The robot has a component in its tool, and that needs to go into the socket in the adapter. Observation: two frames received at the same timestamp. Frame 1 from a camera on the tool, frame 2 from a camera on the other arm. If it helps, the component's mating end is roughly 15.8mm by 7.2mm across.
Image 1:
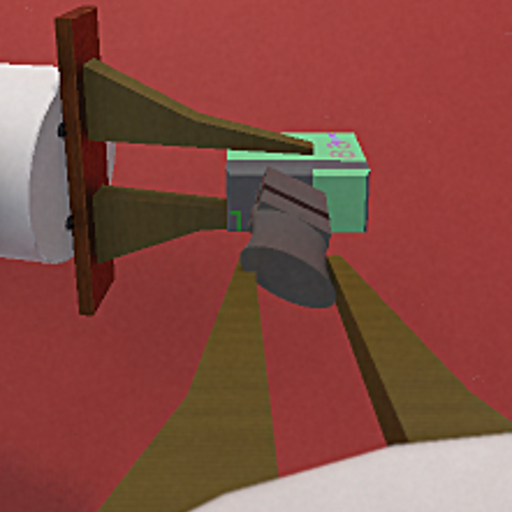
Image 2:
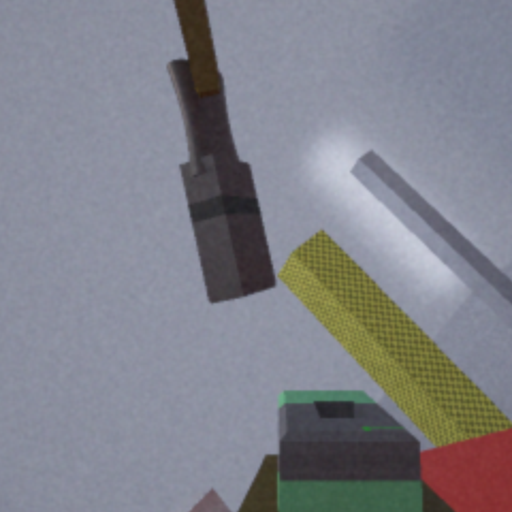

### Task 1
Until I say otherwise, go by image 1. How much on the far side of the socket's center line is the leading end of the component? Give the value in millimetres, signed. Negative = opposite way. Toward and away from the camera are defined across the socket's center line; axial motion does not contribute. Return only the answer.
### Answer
-18
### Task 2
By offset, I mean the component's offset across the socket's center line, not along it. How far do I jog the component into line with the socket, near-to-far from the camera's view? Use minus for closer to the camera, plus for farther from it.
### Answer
+18 mm
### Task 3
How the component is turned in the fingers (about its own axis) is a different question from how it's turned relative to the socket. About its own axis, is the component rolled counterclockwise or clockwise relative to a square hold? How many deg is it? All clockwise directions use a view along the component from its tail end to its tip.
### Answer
clockwise, 25°
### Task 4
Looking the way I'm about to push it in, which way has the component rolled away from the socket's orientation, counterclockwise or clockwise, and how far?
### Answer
Clockwise, 23°.
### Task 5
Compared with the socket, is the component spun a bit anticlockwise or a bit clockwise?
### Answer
clockwise
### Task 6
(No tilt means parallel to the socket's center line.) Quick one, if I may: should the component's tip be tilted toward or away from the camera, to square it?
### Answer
Toward
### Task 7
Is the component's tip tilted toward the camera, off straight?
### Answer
No.
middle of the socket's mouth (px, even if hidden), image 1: [289, 205]
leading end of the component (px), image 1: [290, 191]
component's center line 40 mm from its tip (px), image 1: [288, 263]
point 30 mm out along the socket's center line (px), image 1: [298, 274]
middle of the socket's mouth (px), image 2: [338, 409]
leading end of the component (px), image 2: [245, 294]
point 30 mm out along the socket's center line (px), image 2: [335, 253]
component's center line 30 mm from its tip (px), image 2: [212, 146]
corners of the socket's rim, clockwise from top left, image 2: [313, 401], [353, 401], [368, 418], [320, 418]
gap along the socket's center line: 22 mm
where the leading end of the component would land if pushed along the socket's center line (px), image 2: [244, 410]
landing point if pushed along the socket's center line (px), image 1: [284, 151]
